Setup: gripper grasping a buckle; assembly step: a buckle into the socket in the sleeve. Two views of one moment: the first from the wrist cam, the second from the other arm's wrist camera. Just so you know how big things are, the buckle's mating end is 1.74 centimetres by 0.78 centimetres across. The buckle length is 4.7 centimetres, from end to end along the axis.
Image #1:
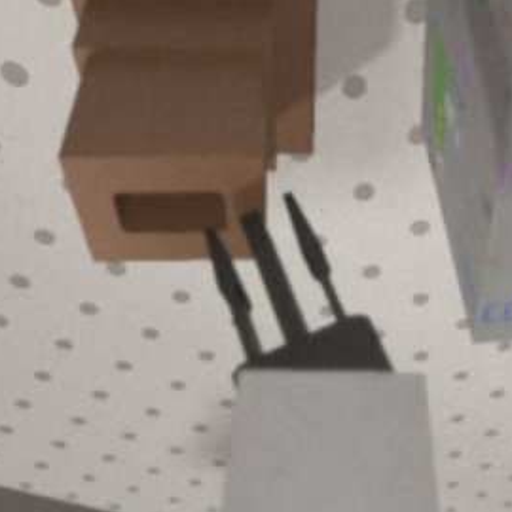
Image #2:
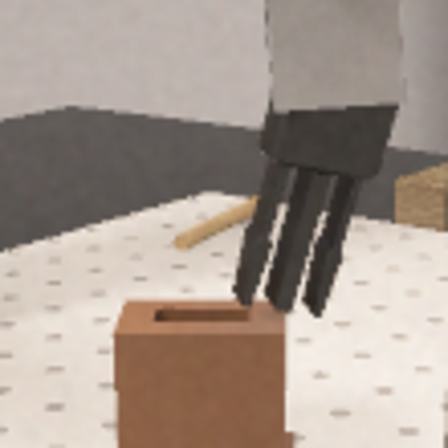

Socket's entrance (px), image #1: (171, 213)
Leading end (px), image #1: (255, 226)
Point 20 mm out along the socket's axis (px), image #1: (161, 302)
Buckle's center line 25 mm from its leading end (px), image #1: (299, 342)
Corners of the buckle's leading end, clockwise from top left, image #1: (203, 230), (291, 190), (305, 222), (221, 260)
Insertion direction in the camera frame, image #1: [-0.05, -0.82, 0.57]
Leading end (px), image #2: (276, 304)
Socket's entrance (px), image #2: (202, 315)
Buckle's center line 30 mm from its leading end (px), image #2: (320, 151)
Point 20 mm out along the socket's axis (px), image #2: (200, 210)
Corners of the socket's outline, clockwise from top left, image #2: (156, 308), (251, 308), (250, 322), (152, 322)
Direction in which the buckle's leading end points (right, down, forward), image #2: [-0.25, 0.89, 0.37]
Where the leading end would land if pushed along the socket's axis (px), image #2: (276, 317)
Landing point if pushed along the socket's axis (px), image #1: (255, 216)
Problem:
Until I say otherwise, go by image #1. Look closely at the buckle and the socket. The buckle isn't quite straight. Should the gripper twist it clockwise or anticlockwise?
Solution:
clockwise
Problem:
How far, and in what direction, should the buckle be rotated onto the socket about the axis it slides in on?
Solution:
18.0 degrees clockwise
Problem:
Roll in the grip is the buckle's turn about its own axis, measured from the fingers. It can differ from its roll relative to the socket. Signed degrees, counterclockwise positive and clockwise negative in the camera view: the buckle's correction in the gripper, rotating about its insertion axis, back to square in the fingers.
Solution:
-16.2°
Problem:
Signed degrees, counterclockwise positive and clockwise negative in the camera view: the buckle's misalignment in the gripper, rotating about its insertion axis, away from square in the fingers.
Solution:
16.2°
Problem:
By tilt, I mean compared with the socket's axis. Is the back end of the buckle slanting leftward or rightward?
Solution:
It slants rightward.
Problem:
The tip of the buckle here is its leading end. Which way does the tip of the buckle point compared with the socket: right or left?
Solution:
Left
